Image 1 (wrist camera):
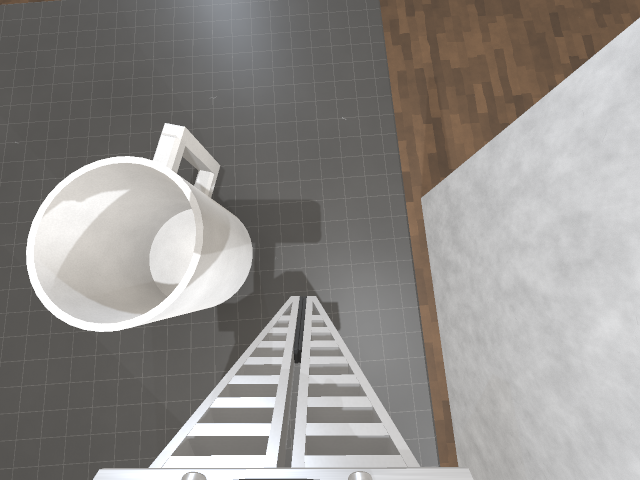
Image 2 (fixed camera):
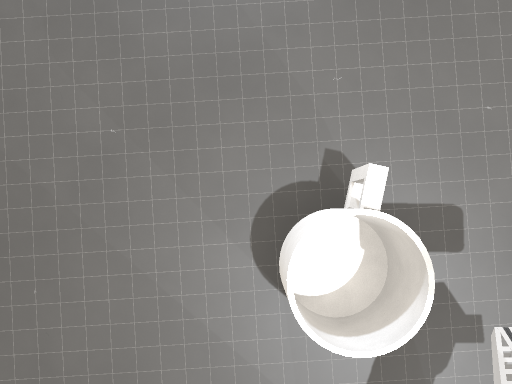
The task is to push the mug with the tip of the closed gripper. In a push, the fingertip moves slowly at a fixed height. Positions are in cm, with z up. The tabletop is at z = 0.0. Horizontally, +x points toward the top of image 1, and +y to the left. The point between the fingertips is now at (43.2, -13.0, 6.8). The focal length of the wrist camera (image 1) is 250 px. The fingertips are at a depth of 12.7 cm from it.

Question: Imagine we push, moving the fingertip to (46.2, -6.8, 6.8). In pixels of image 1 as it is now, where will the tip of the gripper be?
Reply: (185, 244)

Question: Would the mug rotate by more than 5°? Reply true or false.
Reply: false

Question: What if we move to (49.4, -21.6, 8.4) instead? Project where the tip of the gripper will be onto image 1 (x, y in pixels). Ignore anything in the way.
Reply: (481, 172)

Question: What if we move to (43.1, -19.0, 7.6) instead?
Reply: (428, 307)

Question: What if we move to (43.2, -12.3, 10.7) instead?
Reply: (273, 312)

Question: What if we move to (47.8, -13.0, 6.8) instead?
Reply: (304, 214)

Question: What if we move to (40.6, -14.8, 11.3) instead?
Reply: (350, 403)

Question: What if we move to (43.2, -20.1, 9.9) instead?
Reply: (483, 310)

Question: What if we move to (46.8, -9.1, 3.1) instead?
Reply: (250, 243)

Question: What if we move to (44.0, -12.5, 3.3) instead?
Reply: (299, 284)
